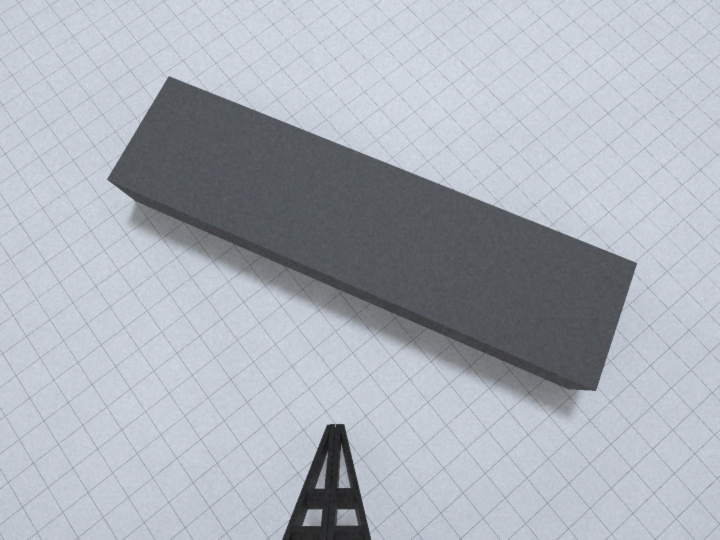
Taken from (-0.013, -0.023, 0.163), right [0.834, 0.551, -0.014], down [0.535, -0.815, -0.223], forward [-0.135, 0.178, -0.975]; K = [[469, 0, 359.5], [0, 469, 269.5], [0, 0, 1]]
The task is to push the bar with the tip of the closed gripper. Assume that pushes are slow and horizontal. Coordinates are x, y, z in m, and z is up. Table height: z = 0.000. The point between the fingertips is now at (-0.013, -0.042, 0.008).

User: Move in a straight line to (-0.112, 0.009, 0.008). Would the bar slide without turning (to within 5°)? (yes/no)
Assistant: no

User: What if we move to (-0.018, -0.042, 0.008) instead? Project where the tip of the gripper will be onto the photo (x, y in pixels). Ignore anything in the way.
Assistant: (321, 420)

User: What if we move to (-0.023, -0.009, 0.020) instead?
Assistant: (365, 320)
